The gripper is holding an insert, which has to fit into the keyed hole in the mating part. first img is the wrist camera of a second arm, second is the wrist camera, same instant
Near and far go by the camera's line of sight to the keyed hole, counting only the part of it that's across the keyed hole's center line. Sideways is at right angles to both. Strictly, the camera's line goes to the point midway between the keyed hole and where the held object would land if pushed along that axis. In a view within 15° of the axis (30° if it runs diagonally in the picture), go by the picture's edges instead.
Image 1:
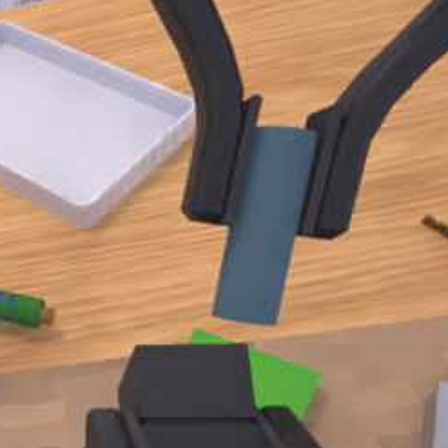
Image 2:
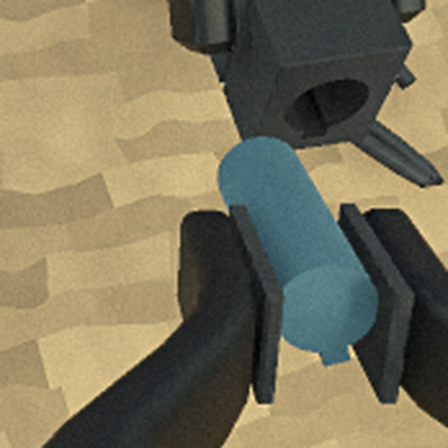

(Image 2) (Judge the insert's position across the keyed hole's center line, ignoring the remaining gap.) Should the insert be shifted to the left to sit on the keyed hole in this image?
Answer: No
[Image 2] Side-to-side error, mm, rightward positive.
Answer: -12.7 mm
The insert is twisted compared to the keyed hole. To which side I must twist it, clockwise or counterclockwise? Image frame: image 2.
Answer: Clockwise
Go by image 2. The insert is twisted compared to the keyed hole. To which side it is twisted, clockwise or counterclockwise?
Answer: Counterclockwise
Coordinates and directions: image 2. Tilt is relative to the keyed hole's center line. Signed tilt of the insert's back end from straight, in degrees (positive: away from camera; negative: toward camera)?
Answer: -32°
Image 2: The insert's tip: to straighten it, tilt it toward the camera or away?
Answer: Toward, by 32°.
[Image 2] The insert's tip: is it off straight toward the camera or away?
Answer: Away, by 32°.
